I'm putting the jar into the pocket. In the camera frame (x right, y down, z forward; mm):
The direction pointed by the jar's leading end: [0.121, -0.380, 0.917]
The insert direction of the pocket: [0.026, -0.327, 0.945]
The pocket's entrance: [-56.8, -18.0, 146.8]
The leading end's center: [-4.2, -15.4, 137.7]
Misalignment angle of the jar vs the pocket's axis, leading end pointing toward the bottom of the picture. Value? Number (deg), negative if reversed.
-3
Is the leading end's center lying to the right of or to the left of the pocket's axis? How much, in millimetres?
53 mm right
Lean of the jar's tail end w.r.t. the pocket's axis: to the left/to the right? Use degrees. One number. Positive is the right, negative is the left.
-5
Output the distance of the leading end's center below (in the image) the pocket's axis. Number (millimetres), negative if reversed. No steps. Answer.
0
